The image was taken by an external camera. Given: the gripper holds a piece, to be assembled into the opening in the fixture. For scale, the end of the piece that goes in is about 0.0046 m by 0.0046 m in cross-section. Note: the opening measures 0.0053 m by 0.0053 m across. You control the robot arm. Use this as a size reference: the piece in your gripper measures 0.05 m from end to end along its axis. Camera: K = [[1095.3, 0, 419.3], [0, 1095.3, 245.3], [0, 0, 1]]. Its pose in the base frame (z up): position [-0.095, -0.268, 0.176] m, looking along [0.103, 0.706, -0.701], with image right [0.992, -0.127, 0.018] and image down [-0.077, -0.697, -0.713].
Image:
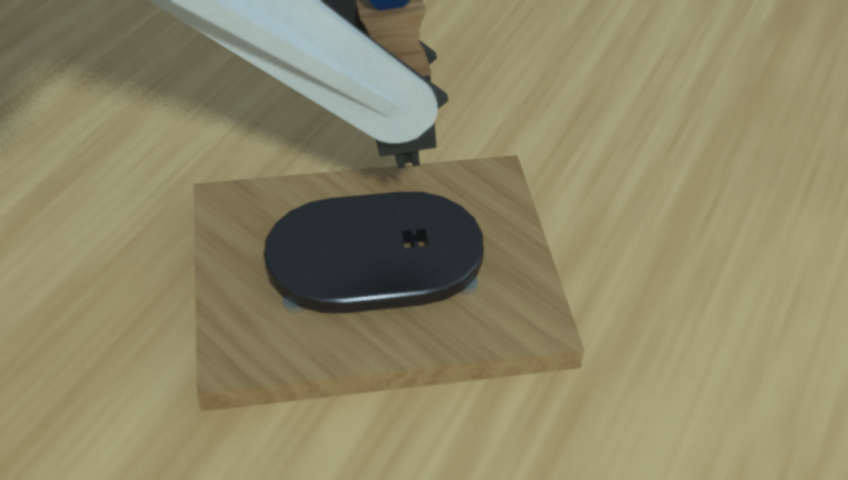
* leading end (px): (407, 161)
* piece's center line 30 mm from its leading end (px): (393, 33)
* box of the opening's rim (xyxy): [401, 228, 428, 247]
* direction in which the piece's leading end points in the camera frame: [0.08, 0.76, 0.64]
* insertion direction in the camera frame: [-0.02, 0.71, 0.70]
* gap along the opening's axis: 17.9 mm
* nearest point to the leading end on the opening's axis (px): (416, 175)
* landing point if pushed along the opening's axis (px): (406, 223)

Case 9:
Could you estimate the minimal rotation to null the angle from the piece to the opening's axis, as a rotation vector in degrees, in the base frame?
[5, 5, 0]

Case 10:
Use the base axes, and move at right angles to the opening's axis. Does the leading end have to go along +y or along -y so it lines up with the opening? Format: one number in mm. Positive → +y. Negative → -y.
-4.6

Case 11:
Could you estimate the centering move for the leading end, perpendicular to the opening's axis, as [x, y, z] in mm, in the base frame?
[1.3, -4.6, 0.0]

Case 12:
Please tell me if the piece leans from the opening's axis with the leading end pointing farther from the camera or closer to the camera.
closer

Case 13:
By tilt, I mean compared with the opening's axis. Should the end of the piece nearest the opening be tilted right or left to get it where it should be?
left

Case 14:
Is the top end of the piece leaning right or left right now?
Left

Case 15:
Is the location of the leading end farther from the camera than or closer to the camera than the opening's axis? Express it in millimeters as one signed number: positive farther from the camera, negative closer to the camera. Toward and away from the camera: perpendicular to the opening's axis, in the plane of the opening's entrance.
4.4

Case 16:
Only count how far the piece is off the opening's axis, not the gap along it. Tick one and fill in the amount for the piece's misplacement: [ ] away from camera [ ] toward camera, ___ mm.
Away from camera, 4.4 mm
